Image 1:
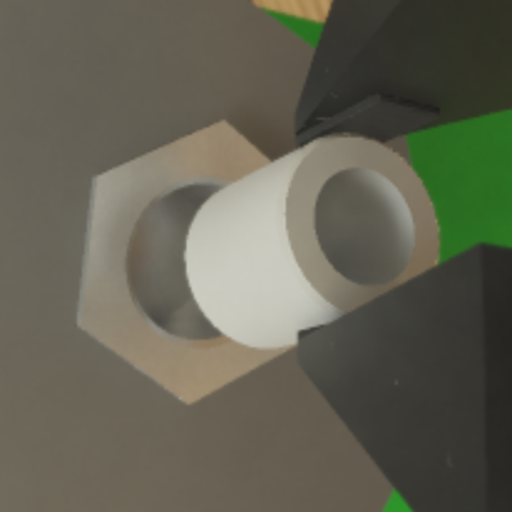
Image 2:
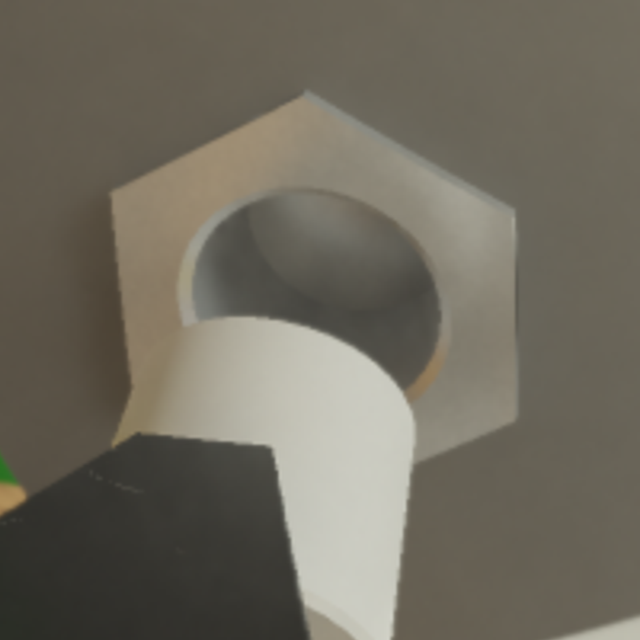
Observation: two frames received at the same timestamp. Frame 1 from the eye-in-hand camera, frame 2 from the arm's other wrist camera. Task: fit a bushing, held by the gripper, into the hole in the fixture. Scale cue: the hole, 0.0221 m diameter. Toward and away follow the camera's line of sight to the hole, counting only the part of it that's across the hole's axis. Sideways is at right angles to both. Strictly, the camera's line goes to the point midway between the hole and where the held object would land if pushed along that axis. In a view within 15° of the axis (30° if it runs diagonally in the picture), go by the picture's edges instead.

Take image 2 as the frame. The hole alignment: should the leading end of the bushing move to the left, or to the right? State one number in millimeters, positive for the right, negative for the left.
-0.4
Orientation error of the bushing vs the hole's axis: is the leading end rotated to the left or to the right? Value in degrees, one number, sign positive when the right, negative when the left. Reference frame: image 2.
-7
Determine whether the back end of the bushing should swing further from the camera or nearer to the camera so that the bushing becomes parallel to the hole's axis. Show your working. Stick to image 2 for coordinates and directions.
Leading end at (274, 417)
10 mm back along its center line: (251, 515)
If it were straight, that would be at (244, 489)
The difference has a component of 25.0 px further from the camera
At about 10.47 px/mm, that's 25.0 / 10.47 = 2.4 mm
Its back end leans asin(2.4 / 10) = 14° that way, so its leading end points nearer to the camera
Final answer: Nearer
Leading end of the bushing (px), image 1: (262, 264)
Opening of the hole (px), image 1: (206, 262)
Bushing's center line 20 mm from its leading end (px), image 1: (352, 231)
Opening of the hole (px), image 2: (312, 313)
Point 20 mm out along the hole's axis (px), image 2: (261, 435)
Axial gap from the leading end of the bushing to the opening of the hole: 15.7 mm
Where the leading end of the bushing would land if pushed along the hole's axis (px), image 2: (312, 323)
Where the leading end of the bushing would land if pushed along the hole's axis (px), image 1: (207, 255)
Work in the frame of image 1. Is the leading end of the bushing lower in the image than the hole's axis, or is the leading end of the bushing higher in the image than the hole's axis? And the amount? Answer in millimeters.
Higher, 1.1 mm
